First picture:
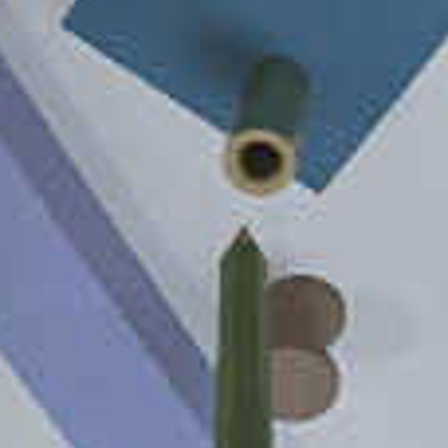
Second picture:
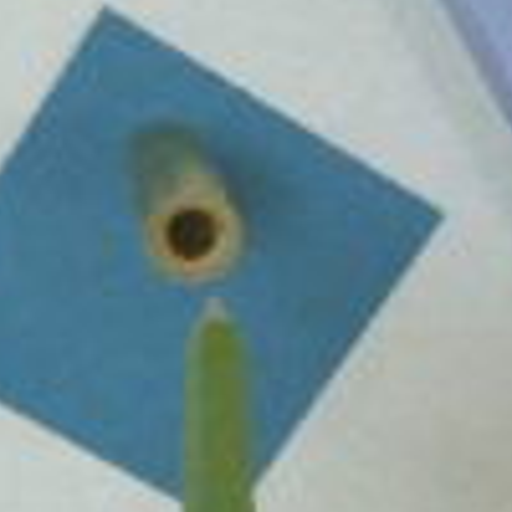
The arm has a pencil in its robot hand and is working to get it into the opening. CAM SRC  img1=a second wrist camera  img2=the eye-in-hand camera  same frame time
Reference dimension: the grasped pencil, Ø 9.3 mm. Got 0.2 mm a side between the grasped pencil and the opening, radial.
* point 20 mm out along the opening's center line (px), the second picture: (207, 278)
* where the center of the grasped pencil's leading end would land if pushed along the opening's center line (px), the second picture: (193, 237)
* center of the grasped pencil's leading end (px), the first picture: (243, 225)
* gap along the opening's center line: 2.9 cm
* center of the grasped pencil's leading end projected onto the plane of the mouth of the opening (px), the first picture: (258, 163)
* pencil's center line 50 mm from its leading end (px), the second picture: (217, 472)
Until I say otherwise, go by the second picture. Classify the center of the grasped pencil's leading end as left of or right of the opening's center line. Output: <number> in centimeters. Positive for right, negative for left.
0.0
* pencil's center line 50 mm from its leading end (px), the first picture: (243, 353)
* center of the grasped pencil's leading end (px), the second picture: (215, 299)
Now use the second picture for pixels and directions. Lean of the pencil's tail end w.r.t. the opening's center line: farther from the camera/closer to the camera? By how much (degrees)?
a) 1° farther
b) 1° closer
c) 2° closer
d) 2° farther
d
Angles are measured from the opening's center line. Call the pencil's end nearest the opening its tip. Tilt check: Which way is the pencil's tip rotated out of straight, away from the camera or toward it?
The tip is rotated 2° toward the camera.
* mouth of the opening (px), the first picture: (259, 163)
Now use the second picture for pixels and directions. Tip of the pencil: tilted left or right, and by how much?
Right by 8°
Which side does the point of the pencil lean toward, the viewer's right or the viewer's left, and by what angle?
The viewer's right, 8°
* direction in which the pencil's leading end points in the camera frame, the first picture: [0.06, -0.30, 0.95]
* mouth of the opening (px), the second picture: (192, 237)
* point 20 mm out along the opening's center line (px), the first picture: (249, 205)
